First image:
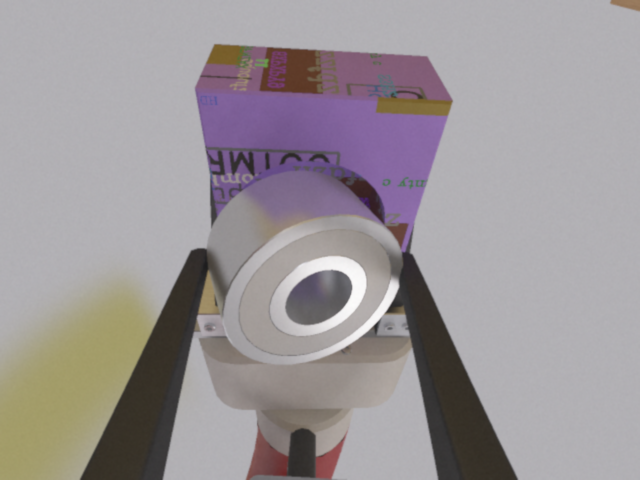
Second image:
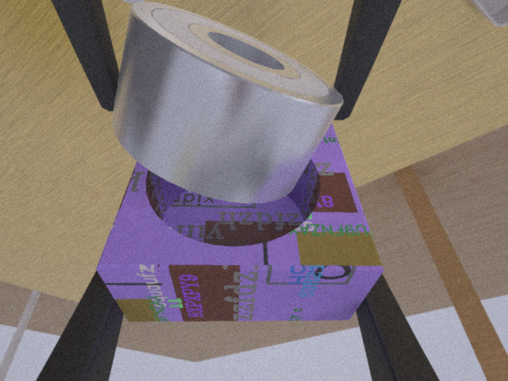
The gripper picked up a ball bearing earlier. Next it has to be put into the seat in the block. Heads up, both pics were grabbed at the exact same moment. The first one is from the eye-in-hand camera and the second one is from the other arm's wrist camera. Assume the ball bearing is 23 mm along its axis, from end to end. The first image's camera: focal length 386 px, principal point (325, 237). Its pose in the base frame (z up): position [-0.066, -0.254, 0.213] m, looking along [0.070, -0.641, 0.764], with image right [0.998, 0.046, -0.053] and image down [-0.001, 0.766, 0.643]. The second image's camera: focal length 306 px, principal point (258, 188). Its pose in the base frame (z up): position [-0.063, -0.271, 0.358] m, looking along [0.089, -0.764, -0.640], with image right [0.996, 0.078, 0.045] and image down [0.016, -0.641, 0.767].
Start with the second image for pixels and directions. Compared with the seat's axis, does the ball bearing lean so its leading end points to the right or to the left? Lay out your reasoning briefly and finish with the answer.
Leading end at (213, 141)
20 mm back along its center line: (242, 63)
If it were straight, that would be at (209, 61)
The difference has a component of 33.2 px to the right
At about 4.79 px/mm, that's 33.2 / 4.79 = 6.9 mm
Its back end leans asin(6.9 / 20) = 20° that way, so its leading end points to the left
Answer: left

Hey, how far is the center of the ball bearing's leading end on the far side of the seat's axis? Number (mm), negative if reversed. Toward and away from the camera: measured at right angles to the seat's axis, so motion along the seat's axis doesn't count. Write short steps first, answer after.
The second image: leading end at (213, 141), seat at (235, 173)
The first image: leading end at (290, 245), seat at (309, 224)
Let g be the gap along the axis, d the offset away from the second image's camera, and s the offset to the right in the second image
s ≈ -5.5 mm
In the second image it looks 8.1 mm out along the axis: 0.73 g + 0.68 d + 0.03 s = 8.1
In the first image it looks 5.8 mm out along the axis: 0.69 g - 0.72 d - 0.01 s = 5.8
Solving: g = 9.9 mm, d = 1.5 mm
Answer: 1.5

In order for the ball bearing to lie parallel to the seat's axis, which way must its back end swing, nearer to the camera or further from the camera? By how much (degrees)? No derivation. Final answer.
nearer, 10°
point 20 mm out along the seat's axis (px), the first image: (309, 276)
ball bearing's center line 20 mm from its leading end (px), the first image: (315, 291)
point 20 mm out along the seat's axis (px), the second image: (236, 108)
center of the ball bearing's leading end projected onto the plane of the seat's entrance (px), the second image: (214, 170)
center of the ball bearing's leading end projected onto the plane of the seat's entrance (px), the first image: (291, 221)

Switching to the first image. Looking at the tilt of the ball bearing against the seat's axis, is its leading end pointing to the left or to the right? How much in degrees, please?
left, 20°

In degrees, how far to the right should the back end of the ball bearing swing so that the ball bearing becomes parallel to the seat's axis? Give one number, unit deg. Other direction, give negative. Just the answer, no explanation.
-20

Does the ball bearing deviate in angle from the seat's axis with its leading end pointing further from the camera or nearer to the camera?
further

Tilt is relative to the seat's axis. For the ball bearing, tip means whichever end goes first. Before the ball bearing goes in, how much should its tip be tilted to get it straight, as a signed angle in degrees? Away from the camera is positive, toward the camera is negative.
-11°
